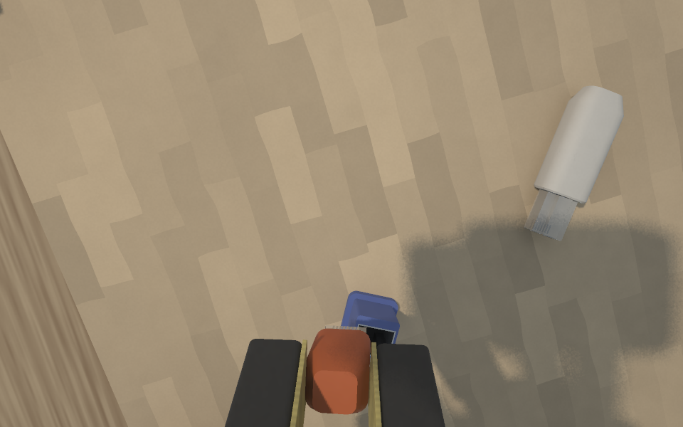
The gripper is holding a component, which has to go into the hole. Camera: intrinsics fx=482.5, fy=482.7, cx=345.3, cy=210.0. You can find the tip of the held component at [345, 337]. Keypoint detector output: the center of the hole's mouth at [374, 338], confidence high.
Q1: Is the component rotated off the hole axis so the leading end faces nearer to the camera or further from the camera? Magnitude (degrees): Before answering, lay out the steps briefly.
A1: If it were straight, the component would be seen about 25° from end-on
It's seen about 17° from end-on
Its tail end leans 25 - 17 = 8° nearer to the camera, so its leading end points further from the camera
So: further, 8 degrees

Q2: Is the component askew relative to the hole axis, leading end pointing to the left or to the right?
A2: right

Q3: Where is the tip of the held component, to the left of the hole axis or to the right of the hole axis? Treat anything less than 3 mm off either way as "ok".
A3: left

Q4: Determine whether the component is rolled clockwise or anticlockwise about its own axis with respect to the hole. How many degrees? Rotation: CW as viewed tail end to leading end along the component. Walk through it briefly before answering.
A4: Across its leading end, its midline runs from [325, 336] to [366, 338]
Matched to the hole, that would run from [326, 332] to [365, 342]
So it's rolled about 11° anticlockwise
So: anticlockwise, 11 degrees

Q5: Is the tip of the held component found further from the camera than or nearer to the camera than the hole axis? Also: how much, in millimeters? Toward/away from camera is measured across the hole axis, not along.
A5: nearer, 13.6 mm

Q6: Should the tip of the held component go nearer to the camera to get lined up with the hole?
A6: no
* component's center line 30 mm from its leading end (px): [337, 377]
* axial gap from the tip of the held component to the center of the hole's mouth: 23.7 mm
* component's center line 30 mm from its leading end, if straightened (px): [353, 395]
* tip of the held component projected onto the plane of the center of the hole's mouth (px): [341, 306]
